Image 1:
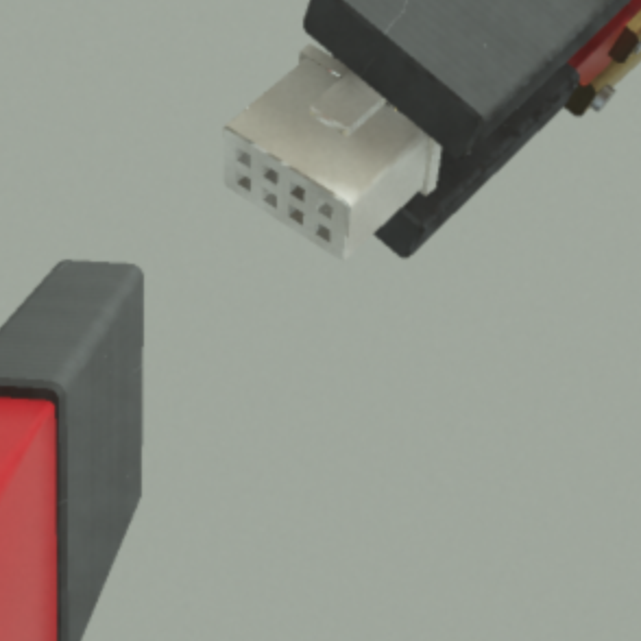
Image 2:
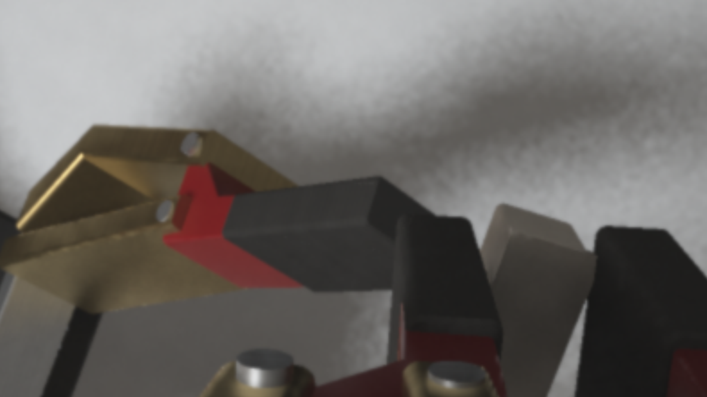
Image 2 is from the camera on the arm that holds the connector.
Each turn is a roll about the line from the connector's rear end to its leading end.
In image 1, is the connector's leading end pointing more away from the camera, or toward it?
Toward
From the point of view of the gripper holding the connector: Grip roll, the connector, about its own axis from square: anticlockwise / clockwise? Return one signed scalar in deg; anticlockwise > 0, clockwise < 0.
-14
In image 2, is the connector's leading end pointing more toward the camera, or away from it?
Away
